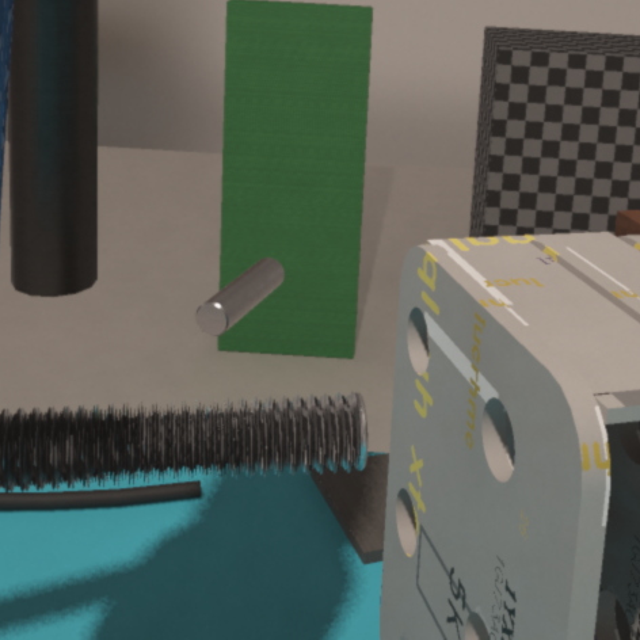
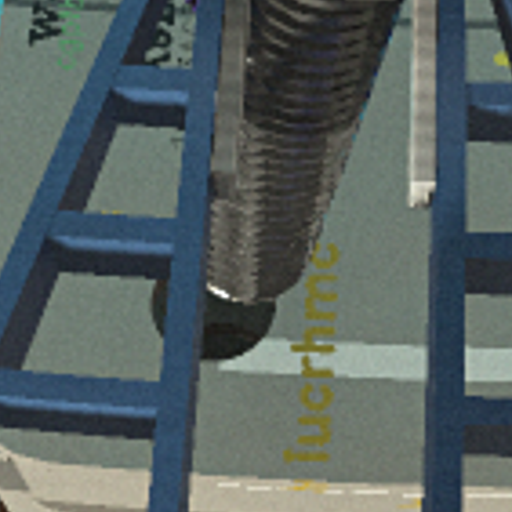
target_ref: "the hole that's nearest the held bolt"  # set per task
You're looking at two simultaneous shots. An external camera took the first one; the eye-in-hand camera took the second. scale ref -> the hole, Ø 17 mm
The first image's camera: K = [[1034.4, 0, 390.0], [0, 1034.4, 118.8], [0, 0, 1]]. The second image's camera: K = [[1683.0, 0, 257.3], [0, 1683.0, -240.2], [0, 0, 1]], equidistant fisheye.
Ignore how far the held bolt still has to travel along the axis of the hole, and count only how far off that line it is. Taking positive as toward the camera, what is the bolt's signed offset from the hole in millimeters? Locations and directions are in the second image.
+2.9 mm

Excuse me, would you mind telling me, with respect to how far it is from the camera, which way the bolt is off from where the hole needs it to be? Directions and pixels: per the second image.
Too near the camera

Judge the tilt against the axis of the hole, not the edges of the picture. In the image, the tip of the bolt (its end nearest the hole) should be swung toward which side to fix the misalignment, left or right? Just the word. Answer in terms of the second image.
right

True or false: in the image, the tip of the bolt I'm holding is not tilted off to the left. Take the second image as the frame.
False

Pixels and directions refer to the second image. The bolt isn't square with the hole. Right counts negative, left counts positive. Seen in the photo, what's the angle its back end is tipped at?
-7°

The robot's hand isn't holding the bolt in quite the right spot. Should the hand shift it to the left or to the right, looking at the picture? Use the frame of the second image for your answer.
It should shift it to the left.
